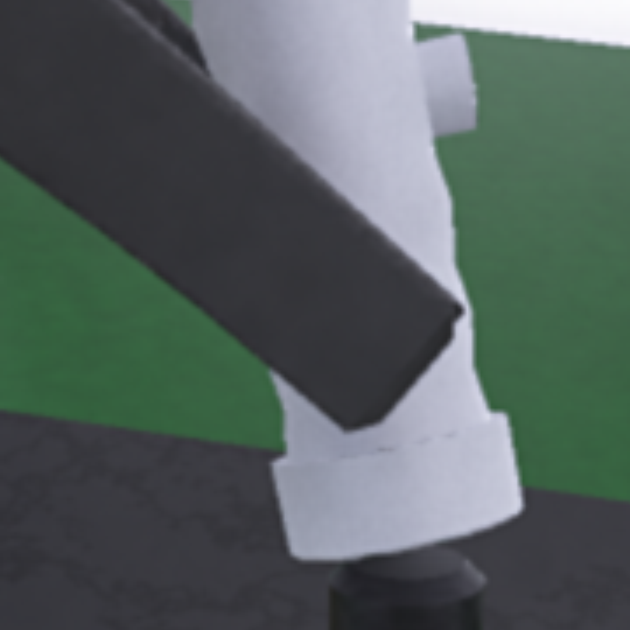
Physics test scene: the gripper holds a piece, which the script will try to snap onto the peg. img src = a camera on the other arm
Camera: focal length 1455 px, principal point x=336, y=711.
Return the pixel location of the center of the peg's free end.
x=406, y=560
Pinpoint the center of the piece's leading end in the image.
x=406, y=531
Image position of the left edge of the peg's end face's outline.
x=348, y=559
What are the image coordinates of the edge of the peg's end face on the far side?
x=407, y=543
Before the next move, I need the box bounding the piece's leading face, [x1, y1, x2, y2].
[292, 503, 522, 561]
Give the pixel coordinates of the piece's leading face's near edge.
x=402, y=550
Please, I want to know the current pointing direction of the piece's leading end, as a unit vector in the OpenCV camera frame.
[0.21, 0.95, 0.25]
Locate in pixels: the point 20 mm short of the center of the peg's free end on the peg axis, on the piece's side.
x=410, y=360
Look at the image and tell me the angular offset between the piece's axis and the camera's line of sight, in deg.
82°
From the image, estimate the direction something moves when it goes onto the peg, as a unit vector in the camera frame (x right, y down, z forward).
[0.00, 0.92, 0.40]
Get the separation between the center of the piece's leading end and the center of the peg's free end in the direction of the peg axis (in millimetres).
3.0 mm
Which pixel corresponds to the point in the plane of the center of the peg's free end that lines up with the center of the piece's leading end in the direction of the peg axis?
x=405, y=560
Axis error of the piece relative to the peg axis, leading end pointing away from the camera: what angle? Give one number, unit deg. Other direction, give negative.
-8
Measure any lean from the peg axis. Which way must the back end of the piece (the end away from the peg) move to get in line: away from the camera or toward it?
Toward it
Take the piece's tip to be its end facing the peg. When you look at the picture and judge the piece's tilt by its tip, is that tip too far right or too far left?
The tip is too far right.
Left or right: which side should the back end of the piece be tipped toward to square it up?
Right
